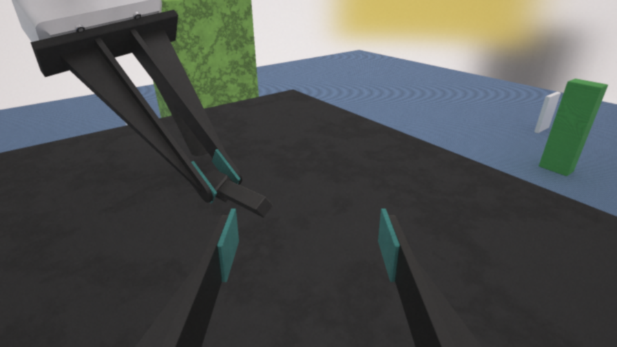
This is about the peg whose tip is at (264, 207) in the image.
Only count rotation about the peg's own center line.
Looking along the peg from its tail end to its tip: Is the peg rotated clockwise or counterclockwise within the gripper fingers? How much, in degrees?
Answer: 23° clockwise
